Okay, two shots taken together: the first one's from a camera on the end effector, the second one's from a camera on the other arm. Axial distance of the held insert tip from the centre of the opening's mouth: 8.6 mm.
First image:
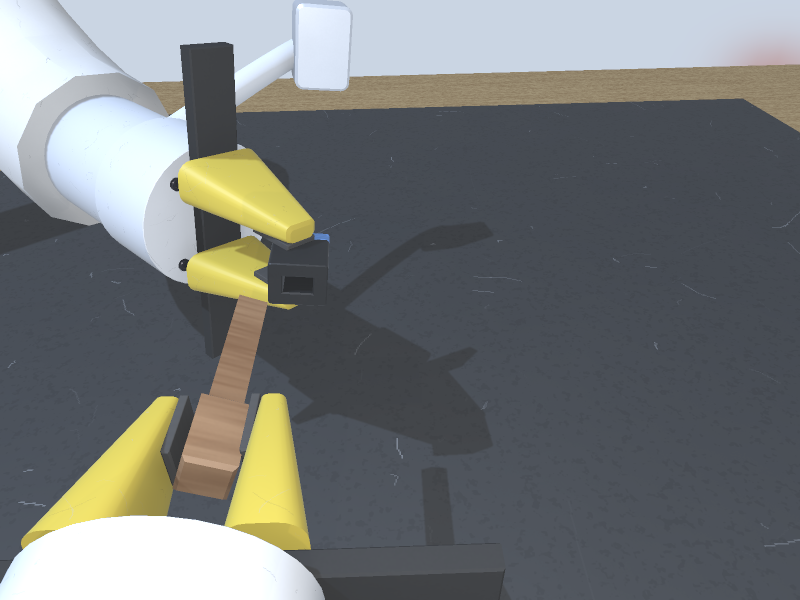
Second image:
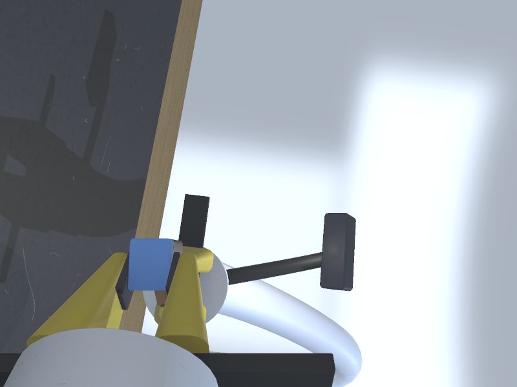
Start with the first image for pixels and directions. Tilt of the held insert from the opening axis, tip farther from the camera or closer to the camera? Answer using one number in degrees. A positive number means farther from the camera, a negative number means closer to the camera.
-4
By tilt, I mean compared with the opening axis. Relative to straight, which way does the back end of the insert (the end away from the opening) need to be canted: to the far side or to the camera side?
Camera side
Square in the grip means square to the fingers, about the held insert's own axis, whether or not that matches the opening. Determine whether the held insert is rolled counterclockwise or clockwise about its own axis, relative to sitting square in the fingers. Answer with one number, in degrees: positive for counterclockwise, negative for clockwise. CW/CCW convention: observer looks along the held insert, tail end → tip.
-22
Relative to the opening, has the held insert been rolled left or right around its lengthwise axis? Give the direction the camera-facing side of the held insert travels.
right
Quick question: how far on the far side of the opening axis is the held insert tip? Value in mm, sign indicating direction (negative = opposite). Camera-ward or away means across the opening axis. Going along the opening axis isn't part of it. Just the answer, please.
5
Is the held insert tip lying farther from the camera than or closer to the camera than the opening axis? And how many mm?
farther, 5 mm
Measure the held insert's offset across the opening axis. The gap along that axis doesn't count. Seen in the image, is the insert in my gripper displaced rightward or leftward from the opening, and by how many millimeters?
Leftward, 14 mm
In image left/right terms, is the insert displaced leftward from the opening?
Yes
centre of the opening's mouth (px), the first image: [297, 285]
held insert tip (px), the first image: [251, 304]
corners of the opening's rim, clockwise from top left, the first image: [282, 276], [313, 278], [312, 294], [282, 292]
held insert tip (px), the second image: [161, 293]
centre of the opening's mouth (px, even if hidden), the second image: [164, 263]
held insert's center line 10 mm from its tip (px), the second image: [164, 292]
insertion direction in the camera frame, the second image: [0.00, -0.16, -0.99]
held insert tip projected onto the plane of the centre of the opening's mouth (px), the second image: [156, 295]
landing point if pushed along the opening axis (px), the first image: [254, 290]
